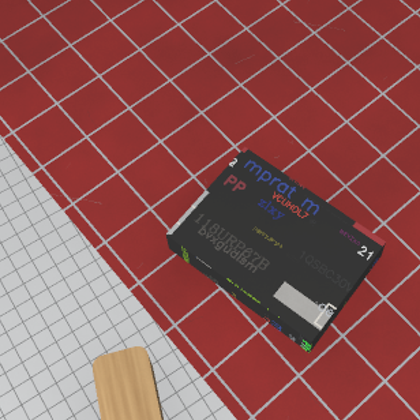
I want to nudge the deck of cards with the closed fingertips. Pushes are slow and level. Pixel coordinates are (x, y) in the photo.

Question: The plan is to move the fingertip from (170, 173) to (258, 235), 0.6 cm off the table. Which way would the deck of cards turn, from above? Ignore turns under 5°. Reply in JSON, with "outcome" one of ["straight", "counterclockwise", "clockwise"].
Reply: {"outcome": "straight"}
